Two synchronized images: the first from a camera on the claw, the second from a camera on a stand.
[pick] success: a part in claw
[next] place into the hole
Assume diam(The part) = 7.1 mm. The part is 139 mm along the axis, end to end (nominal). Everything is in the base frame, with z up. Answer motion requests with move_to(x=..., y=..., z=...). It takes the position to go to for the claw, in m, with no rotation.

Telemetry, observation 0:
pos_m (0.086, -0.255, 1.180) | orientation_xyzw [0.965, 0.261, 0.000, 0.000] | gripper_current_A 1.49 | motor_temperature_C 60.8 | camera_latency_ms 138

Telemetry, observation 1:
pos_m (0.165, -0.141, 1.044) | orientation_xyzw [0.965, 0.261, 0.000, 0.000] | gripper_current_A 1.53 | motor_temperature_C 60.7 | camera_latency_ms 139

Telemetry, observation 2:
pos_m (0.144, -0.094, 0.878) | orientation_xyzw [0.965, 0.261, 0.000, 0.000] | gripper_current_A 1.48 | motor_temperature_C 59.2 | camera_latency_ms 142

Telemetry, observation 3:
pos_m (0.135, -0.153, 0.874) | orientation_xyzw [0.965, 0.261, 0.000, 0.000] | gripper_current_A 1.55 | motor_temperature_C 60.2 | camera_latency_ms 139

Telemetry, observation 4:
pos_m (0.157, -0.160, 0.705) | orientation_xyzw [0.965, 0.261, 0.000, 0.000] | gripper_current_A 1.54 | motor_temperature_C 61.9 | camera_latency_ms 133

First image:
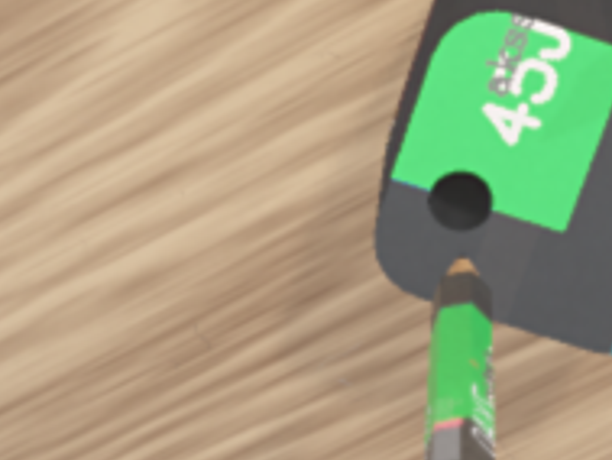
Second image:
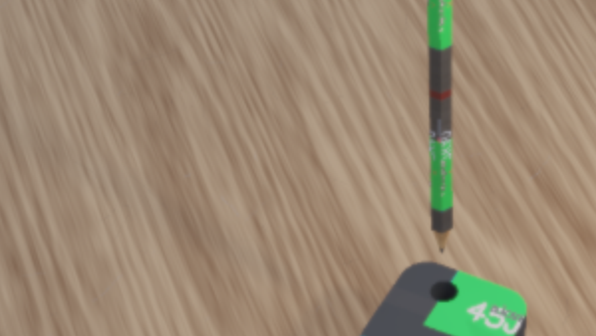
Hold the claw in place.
move_to(x=0.157, y=-0.160, z=0.705)
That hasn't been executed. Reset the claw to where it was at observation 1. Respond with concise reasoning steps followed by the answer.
Now at (0.157, -0.160, 0.705)
Move by (0.008, 0.019, 0.339)
x: 0.157 + 0.008 = 0.165
y: -0.160 + 0.019 = -0.141
z: 0.705 + 0.339 = 1.044
Final answer: move_to(x=0.165, y=-0.141, z=1.044)
